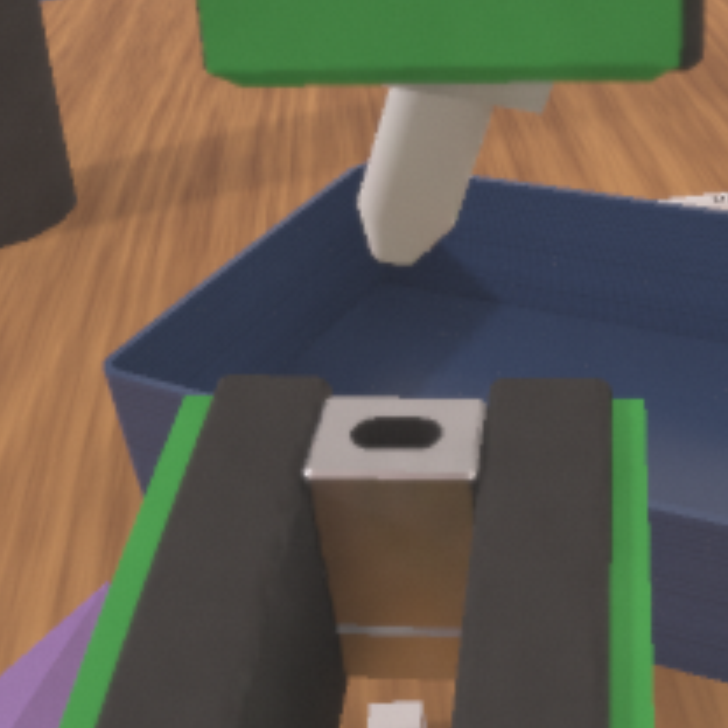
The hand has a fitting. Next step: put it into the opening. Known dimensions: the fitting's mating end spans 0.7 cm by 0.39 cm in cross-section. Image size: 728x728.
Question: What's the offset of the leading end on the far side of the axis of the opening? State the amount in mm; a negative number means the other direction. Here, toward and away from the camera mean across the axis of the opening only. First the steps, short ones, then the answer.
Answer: Leading end at (393, 255), opening at (396, 433)
Gap along the axis ≈ 16.2 mm
Pushed straight in, it lands at (412, 438)
Its miss has a component of 6.8 px towards the camera
Scale that way ≈ 7.67 px/mm
Offset = 6.8 / 7.67 = 0.9 mm
=> -0.9

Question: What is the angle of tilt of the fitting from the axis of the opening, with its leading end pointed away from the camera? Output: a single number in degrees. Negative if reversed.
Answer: 8

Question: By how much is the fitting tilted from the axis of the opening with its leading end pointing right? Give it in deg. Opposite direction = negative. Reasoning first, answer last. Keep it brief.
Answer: Leading end at (393, 255)
10 mm back along its center line: (429, 138)
If it were straight, that would be at (381, 126)
The difference has a component of 46.4 px right
At about 14.86 px/mm, that's 46.4 / 14.86 = 3.1 mm
Its tail end leans asin(3.1 / 10) = 18° that way, so its leading end points left
=> -18

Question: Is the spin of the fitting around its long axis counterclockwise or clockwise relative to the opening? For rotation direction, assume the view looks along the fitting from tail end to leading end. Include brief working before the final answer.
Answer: Across its leading end, its midline runs from (372, 253) to (414, 258)
Matched to the opening, that would run from (372, 249) to (413, 262)
So it's rolled about 15° counterclockwise
=> Counterclockwise
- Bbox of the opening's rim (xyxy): [350, 416, 442, 450]
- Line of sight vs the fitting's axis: 55°
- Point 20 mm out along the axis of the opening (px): (371, 204)
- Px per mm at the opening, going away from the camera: 7.6
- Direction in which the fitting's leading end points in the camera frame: [-0.33, 0.77, 0.54]
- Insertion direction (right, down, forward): [0.00, 0.86, 0.51]
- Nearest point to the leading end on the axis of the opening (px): (375, 251)
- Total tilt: 20°
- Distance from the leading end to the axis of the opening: 1.5 mm
